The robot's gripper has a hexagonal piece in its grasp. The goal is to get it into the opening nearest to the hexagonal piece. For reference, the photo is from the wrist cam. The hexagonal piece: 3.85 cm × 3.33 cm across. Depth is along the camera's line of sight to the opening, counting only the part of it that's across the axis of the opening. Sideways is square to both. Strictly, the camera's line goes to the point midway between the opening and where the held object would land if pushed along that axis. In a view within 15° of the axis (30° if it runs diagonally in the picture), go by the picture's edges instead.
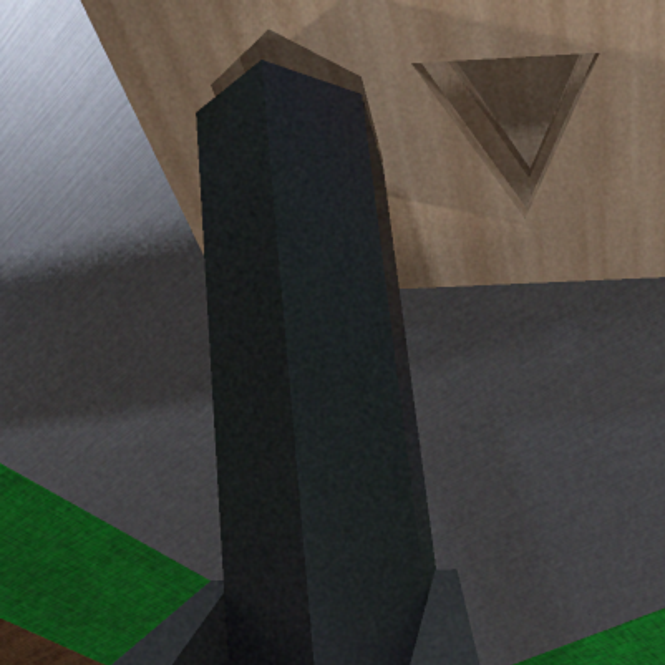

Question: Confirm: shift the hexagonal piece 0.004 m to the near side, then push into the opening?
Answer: No. That move goes the wrong way. Swing the hexagonal piece's back end 21 degrees left and 10 degrees to the near side, pivoting on its leading end. Roll it 3 degrees counterclockwise, as seen from its back end. Shift the hexagonal piece 0.004 m to the far side. Then push it straight in.
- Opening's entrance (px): (301, 128)
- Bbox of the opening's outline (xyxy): [215, 35, 382, 207]
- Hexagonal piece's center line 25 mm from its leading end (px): (304, 234)
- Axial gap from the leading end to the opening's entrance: 0.013 m
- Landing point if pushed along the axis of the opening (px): (307, 111)
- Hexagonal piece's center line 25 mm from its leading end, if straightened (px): (266, 196)
